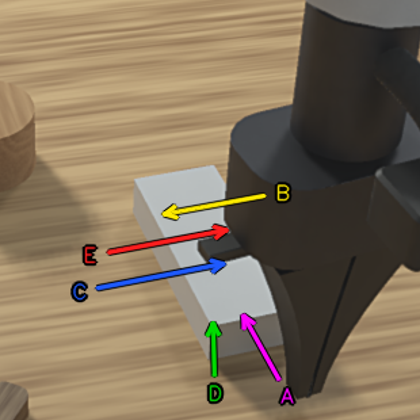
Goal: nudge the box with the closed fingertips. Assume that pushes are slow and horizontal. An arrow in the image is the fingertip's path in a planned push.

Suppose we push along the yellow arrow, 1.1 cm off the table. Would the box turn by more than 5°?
Yes.
